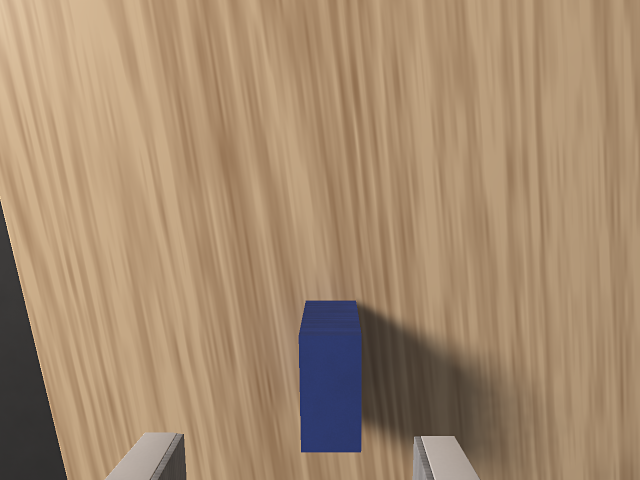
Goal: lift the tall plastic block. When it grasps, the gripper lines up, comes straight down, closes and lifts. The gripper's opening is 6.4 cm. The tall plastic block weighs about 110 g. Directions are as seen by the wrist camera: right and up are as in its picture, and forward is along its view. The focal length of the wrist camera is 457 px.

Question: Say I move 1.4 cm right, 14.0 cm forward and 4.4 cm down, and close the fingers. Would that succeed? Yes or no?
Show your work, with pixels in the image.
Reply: Open fingertips: (278, 424) and (387, 425)
Their height above the table: 3.4 cm
Way in: clear.
The fingers overlap it by 2.6 cm from their tips.
Width at the pads: 3.1 cm
Once gripped, the pads press on it head-on.
Weight: about 110 g
Center of mass: (330, 369), 3.0 cm horizontally from the middle of where it's gripped
The pads can hold that.
Answer: Yes
